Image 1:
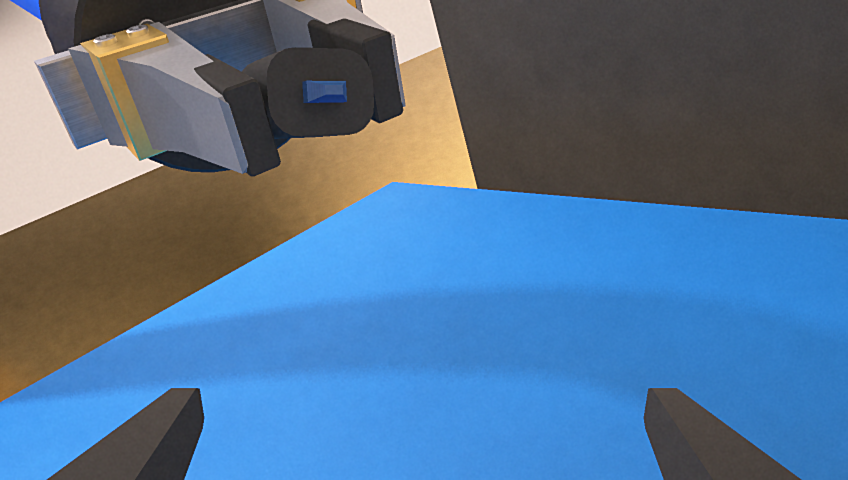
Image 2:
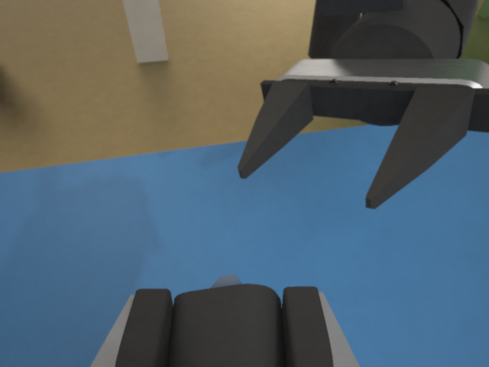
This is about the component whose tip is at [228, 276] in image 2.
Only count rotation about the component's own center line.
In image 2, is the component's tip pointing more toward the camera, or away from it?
away
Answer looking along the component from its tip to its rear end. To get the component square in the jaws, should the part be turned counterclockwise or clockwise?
counterclockwise
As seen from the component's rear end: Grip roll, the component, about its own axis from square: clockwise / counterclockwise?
counterclockwise
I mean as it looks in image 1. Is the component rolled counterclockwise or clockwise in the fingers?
clockwise
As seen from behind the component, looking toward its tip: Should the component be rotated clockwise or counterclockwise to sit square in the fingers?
clockwise
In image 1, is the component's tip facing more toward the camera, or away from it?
toward
